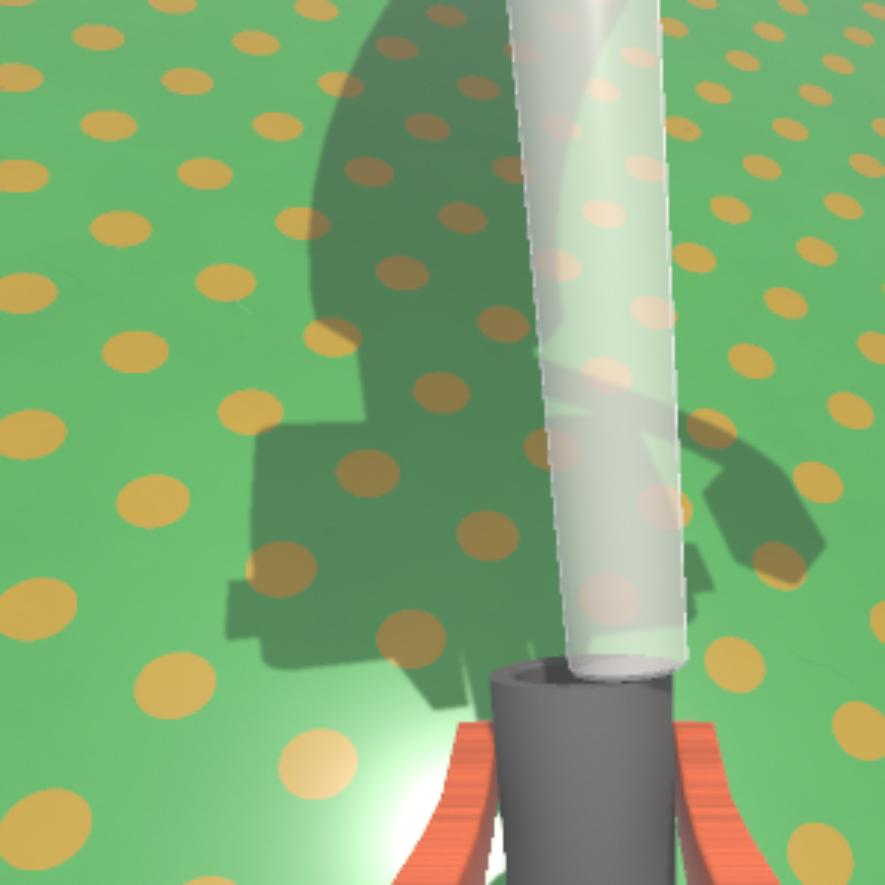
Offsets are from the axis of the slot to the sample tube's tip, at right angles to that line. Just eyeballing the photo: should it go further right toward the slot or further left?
It should go further left.

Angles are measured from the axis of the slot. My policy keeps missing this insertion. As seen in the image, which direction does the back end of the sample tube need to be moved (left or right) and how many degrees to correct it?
Right, 2 degrees

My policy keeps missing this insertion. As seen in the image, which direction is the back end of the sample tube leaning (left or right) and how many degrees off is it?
Left, 2 degrees

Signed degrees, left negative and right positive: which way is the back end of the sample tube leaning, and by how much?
-2°
